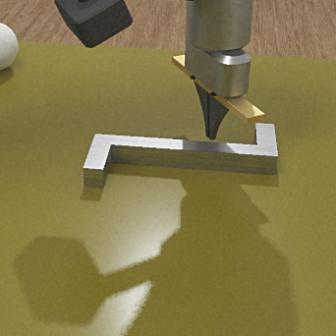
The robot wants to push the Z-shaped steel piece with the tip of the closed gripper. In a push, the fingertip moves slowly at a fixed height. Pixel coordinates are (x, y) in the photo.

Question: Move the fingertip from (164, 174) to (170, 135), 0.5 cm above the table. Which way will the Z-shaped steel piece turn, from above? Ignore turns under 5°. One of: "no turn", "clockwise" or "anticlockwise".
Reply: clockwise

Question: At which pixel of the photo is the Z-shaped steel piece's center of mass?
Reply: (183, 154)

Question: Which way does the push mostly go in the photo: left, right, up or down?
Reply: up
